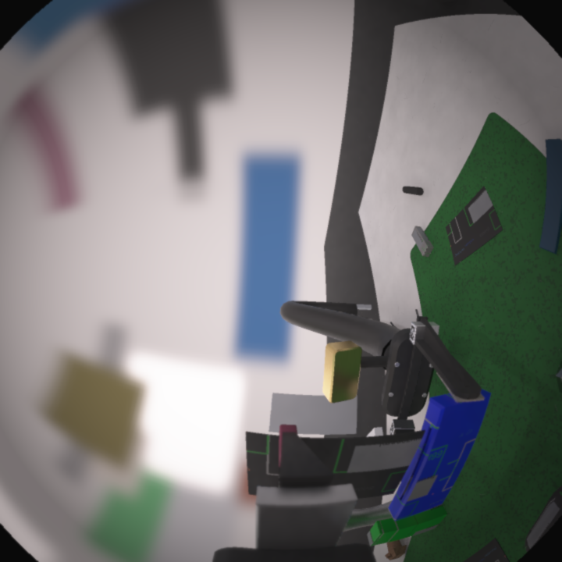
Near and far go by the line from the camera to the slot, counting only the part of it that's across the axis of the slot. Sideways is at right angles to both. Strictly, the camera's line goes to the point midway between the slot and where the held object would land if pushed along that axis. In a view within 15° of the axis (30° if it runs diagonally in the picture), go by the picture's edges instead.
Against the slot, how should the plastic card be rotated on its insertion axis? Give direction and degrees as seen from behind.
Anticlockwise 6°
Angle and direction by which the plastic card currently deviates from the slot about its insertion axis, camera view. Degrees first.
6° clockwise
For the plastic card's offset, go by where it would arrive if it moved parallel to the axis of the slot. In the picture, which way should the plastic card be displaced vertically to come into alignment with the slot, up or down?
Down
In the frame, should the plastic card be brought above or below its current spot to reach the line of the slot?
Below
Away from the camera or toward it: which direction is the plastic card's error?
Away from the camera.
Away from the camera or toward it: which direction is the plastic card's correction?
Toward the camera.
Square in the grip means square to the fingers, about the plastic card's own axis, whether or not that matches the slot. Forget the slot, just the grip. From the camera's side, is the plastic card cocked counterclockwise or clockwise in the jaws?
clockwise
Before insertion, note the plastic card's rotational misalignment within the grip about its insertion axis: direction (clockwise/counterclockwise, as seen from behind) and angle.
Clockwise, 6°
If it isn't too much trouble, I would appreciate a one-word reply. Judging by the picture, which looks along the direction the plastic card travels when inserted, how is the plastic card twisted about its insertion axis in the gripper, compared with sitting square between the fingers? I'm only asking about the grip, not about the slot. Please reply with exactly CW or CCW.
CW
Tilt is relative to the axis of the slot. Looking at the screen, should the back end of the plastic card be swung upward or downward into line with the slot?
downward
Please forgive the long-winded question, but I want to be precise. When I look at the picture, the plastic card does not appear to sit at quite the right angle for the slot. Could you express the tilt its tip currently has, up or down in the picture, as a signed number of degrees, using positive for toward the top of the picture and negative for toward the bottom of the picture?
-4°
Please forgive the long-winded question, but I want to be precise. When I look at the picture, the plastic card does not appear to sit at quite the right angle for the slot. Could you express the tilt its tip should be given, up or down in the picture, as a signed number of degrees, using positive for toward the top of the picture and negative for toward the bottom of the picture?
+4°
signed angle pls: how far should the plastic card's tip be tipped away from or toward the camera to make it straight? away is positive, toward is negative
+4°
